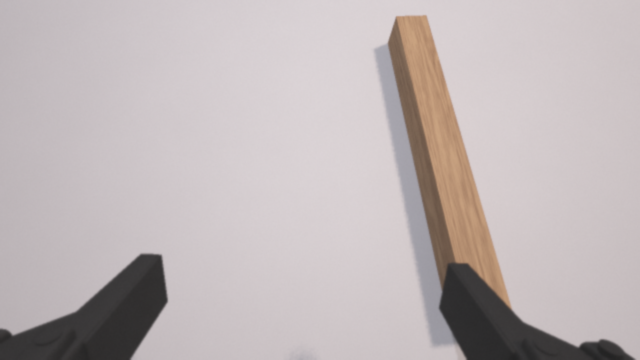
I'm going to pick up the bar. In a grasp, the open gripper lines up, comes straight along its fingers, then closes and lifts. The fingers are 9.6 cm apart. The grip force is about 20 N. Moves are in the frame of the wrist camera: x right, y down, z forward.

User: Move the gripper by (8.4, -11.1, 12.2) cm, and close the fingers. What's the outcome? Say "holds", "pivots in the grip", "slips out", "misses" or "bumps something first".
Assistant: holds

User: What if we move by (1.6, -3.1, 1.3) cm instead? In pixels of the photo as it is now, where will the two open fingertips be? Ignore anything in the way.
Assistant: (224, 187) and (470, 196)

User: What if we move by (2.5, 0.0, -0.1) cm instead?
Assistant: (237, 279) and (516, 287)

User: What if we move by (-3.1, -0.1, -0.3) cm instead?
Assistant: (66, 278) and (354, 286)
